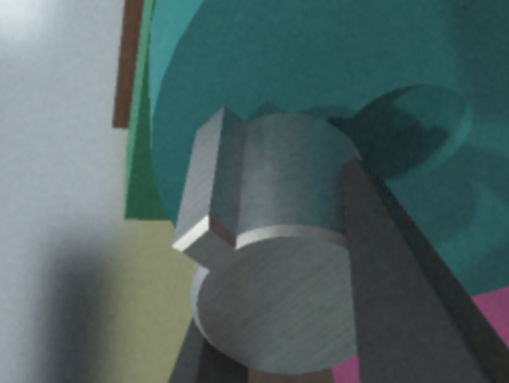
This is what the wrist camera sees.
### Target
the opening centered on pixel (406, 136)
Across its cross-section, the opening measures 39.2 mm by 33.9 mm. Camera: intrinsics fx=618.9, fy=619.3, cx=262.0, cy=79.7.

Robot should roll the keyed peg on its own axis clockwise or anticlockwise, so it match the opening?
anticlockwise
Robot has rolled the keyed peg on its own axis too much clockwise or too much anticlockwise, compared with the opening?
clockwise
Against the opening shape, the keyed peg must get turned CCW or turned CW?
CCW
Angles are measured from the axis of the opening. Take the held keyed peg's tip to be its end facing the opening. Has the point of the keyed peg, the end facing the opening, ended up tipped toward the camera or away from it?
Away from it
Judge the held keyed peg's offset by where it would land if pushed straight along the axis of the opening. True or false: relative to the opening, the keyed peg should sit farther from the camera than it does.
True
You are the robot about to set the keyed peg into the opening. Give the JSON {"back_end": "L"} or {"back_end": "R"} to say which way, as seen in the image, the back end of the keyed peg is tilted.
{"back_end": "L"}
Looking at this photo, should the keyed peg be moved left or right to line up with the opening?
It should be moved right.
